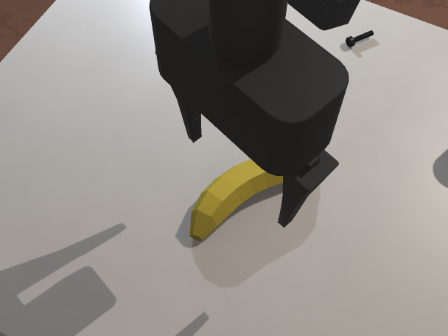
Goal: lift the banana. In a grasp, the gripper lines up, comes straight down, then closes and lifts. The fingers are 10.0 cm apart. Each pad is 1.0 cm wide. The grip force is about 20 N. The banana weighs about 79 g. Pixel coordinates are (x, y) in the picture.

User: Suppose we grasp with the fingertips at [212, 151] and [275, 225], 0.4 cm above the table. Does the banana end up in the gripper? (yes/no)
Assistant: yes
